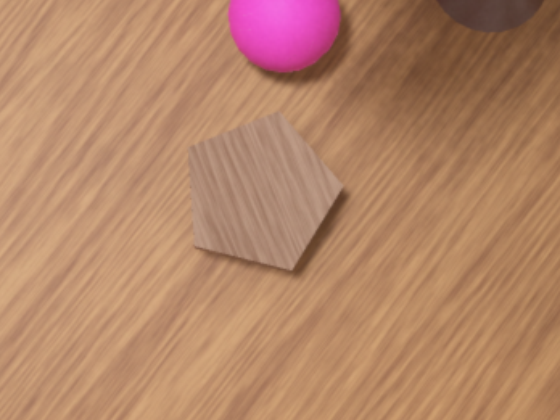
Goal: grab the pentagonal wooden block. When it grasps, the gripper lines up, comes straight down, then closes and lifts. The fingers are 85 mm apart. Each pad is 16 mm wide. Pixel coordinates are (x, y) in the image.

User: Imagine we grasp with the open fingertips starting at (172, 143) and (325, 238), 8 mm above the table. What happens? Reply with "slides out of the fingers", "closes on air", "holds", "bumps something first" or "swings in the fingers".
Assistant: holds
